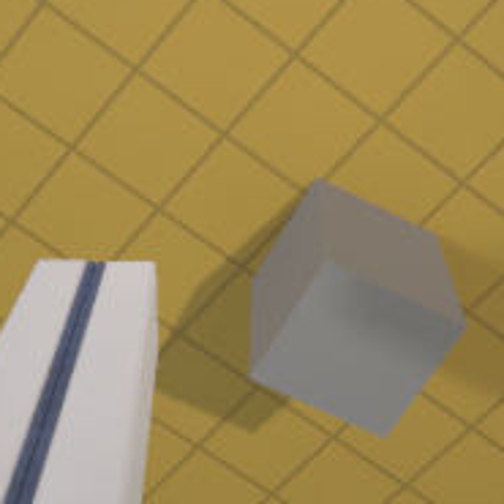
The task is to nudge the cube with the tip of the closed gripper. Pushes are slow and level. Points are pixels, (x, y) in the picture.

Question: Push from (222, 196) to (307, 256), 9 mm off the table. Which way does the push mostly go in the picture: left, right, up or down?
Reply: right

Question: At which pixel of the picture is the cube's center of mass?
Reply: (349, 301)

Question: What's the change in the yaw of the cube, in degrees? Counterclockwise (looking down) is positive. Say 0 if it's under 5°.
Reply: 0
